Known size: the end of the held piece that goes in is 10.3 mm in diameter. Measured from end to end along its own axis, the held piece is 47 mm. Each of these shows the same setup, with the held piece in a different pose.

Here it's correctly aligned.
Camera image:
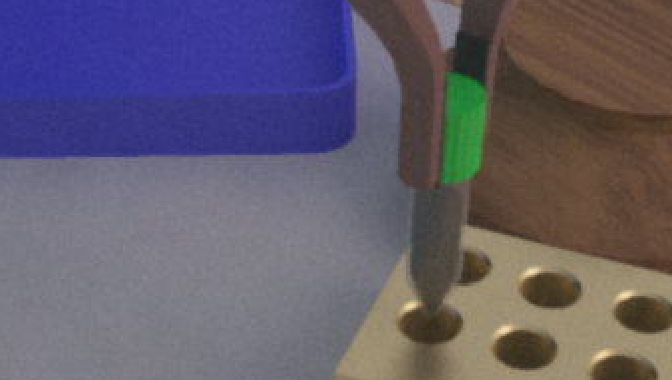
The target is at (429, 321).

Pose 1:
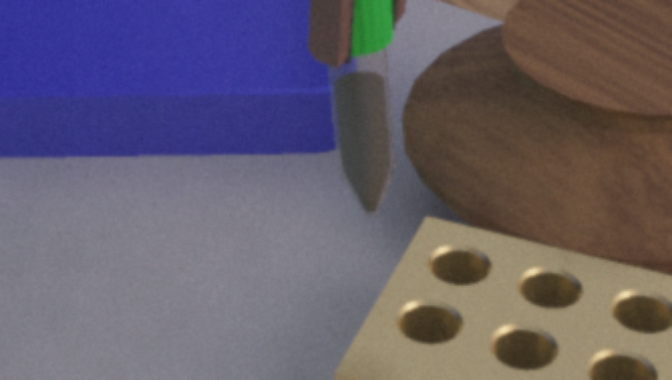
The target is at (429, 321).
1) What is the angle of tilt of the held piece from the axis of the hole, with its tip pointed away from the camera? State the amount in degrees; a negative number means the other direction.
-4
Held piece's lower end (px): (370, 212)
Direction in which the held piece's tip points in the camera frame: [0.09, 0.76, 0.65]

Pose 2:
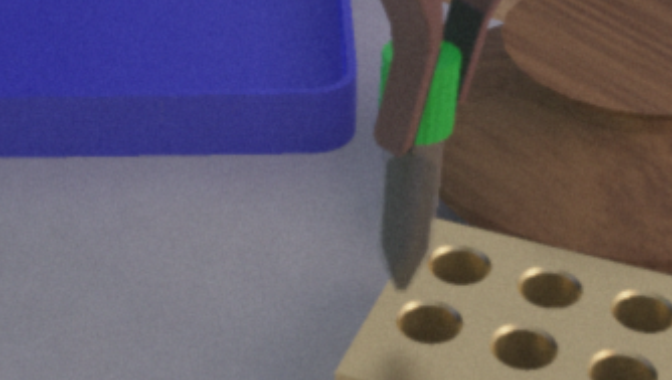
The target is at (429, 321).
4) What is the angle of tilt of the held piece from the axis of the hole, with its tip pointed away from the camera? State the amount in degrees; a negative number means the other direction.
-4
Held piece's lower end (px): (401, 289)
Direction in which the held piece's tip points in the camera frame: [-0.04, 0.76, 0.65]

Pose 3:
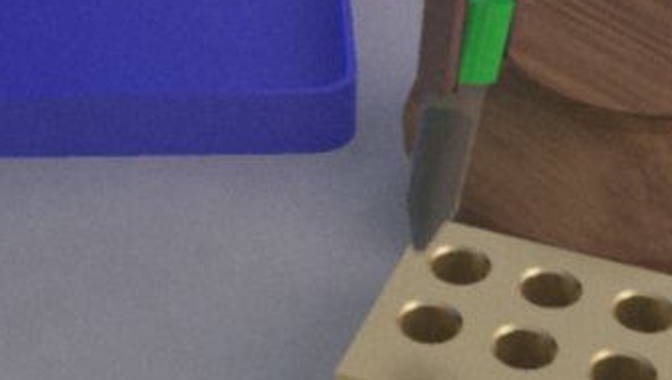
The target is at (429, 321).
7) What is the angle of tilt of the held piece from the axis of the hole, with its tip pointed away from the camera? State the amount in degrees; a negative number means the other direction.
-16
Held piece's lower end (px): (418, 252)
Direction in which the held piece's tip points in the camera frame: [-0.18, 0.86, 0.48]

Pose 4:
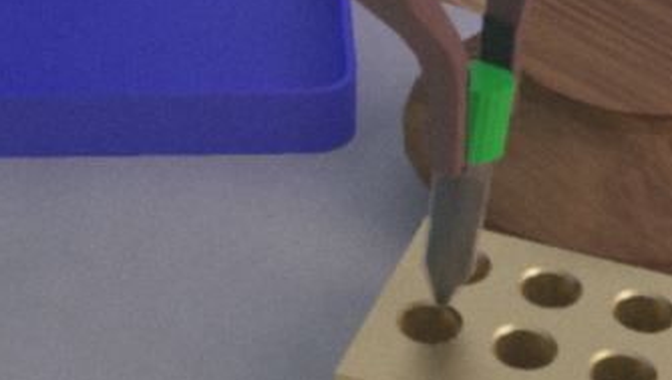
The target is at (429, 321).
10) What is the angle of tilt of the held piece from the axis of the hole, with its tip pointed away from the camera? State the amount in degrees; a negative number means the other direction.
-7
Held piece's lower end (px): (441, 305)
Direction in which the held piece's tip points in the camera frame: [-0.09, 0.78, 0.61]

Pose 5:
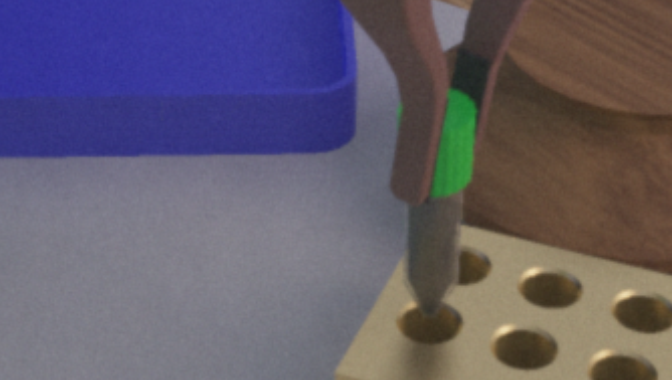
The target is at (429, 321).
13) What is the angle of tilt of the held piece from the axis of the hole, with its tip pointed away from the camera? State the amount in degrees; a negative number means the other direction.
4
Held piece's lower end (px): (429, 313)
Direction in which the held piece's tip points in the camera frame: [0.02, 0.67, 0.75]

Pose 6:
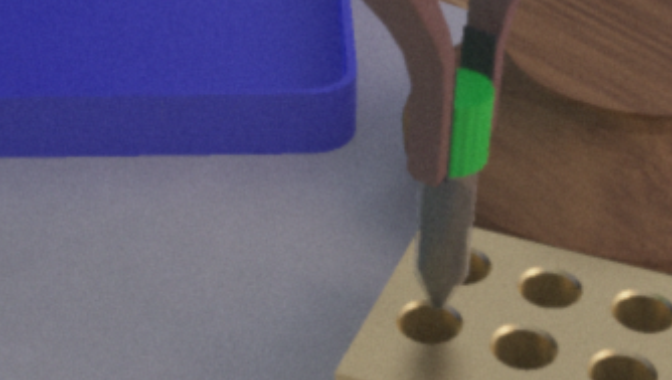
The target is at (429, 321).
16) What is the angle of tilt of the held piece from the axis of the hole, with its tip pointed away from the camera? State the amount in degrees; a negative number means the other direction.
0
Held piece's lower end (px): (437, 307)
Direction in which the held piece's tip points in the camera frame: [-0.01, 0.71, 0.70]

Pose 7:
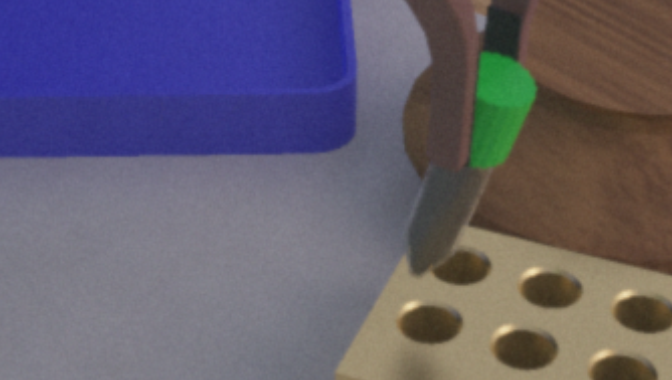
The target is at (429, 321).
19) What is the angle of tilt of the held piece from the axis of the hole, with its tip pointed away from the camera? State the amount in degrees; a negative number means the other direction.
8
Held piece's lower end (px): (415, 273)
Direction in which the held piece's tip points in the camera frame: [-0.23, 0.58, 0.78]
